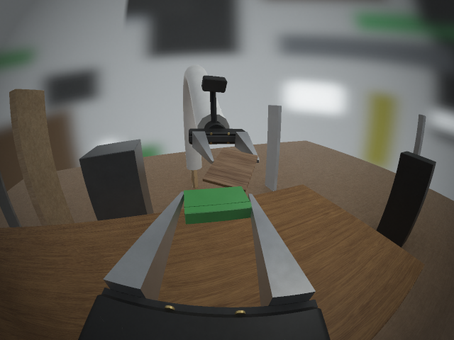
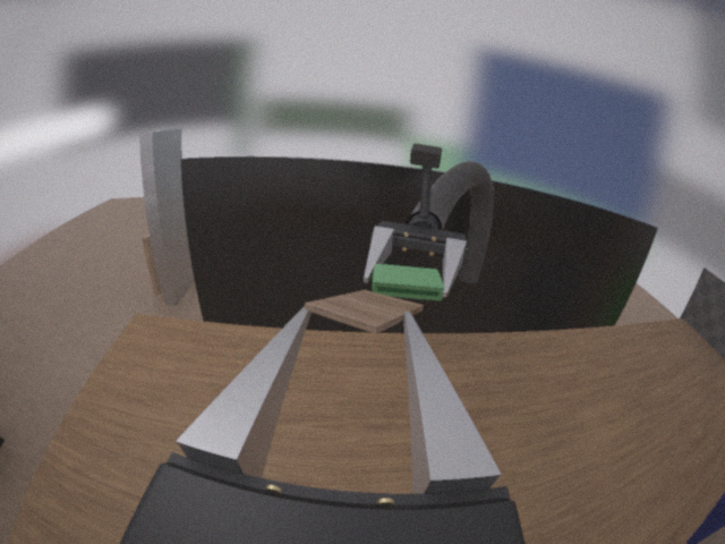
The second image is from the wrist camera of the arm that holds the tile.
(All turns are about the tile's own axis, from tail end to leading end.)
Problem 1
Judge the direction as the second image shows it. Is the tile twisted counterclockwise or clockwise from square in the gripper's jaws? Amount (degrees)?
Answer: 5° clockwise

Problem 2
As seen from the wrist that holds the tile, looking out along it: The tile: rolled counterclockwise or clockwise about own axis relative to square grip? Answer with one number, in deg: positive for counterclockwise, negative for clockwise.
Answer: -5

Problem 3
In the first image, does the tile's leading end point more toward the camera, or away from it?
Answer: Toward
